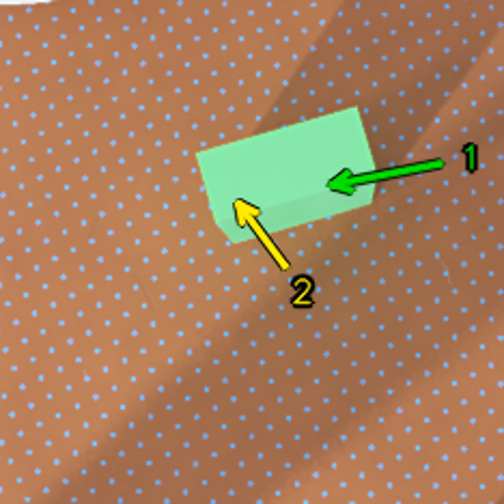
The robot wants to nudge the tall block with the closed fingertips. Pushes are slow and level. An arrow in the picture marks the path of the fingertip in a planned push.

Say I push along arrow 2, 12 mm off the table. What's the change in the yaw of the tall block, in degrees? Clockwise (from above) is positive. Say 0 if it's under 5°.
38

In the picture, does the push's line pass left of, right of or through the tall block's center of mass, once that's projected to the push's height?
Left of it

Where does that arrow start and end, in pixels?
From (285, 266) to (238, 204)
